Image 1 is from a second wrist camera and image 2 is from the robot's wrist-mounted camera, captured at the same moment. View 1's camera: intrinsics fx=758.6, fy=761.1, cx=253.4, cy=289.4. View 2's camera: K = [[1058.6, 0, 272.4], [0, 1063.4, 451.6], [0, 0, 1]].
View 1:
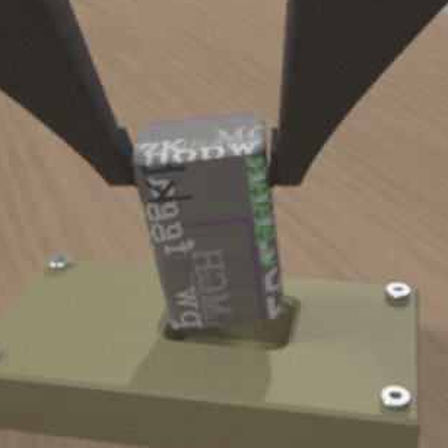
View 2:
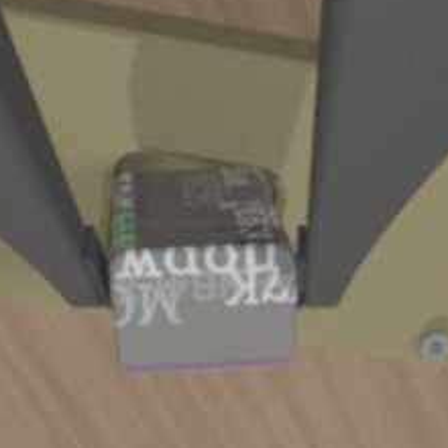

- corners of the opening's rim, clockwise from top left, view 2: (114,150), (282,178), (261,289), (104,265)
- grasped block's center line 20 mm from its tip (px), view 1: (215,231)
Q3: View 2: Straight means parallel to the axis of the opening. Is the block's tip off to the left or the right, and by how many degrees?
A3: The left, 5°
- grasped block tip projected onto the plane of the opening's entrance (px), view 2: (192,208)
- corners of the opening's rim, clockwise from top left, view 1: (182,287), (297,297), (285,348), (158,335)
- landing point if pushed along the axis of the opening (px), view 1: (228,322)
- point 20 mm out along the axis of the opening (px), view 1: (229,244)
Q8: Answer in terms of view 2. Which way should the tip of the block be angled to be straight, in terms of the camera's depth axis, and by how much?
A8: Toward the camera, 7°
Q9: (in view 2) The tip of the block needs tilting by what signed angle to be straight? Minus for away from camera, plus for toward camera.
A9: +7°
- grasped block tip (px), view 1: (227,301)
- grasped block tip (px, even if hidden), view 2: (190,221)
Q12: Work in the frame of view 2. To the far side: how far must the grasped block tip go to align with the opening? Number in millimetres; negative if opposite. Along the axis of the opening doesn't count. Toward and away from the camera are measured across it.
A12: 3
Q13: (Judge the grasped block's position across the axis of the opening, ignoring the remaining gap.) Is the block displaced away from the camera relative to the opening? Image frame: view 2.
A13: No
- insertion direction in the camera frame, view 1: [0.00, 0.86, 0.51]
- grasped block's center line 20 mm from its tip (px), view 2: (196,258)
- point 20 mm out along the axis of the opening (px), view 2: (183,270)
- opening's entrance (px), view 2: (191,222)
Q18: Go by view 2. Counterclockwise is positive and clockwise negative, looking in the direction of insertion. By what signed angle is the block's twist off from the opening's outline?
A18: +10°
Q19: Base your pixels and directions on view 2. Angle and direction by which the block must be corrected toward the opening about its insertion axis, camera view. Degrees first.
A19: 10° clockwise
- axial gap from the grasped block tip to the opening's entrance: 6 mm
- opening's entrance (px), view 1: (230,316)
